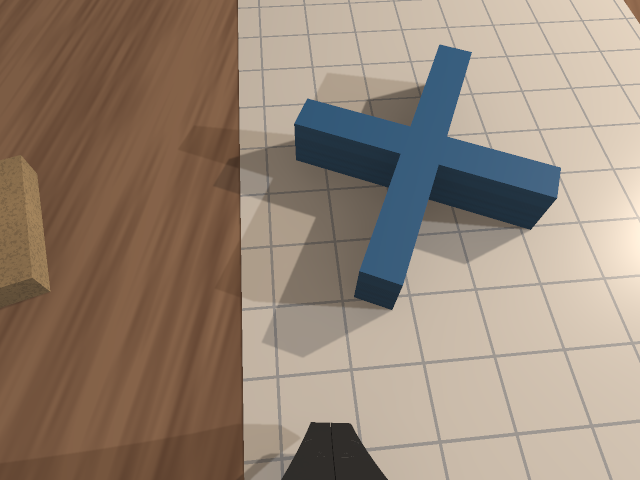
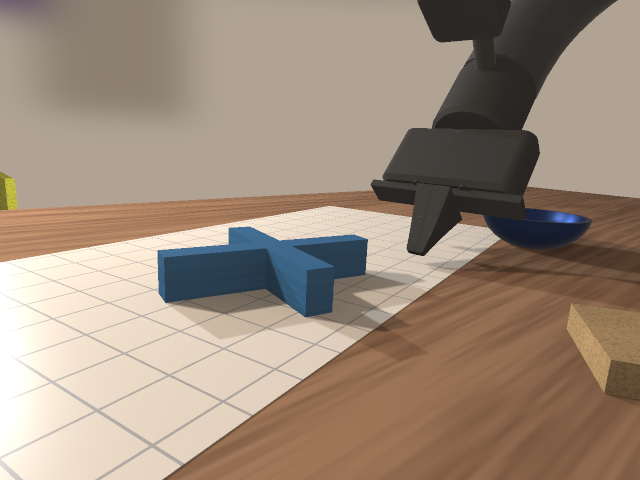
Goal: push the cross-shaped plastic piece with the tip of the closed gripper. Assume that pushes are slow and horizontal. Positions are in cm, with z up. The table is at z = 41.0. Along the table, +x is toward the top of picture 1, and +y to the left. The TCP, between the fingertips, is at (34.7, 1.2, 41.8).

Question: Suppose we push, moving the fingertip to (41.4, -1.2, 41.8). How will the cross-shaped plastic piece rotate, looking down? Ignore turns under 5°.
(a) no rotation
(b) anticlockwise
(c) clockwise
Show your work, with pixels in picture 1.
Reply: The push goes from (330, 428) to (394, 234).
In picture 1, it goes mostly up.
The center of mass is at (418, 163). Projected to the push's height, it's at (416, 168).
The push's line passes through the center of mass.
Pushing up, through the center of mass, slides it with almost no turn.
Answer: a

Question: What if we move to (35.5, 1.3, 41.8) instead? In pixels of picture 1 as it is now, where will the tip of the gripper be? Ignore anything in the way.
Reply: (329, 402)

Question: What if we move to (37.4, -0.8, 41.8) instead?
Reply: (391, 339)
